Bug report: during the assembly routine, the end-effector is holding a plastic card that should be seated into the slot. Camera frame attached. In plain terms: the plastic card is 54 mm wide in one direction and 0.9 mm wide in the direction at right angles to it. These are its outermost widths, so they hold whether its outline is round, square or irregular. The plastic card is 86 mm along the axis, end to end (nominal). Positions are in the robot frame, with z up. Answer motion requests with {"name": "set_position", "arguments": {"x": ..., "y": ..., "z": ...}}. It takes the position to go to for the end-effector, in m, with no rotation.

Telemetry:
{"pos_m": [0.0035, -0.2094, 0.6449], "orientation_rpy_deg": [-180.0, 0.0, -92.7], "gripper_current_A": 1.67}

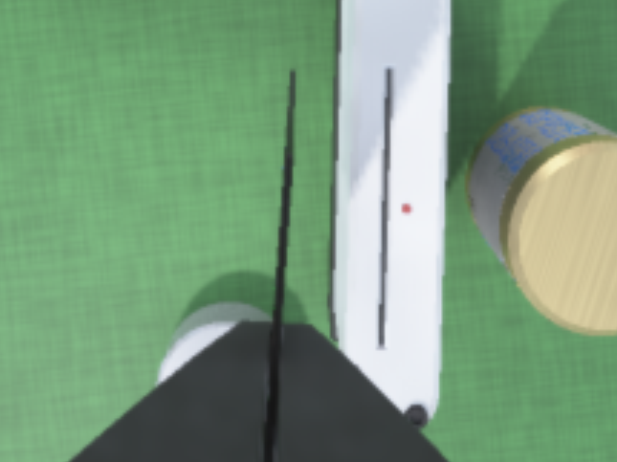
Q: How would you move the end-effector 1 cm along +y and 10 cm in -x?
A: {"name": "set_position", "arguments": {"x": -0.0965, "y": -0.1994, "z": 0.6449}}
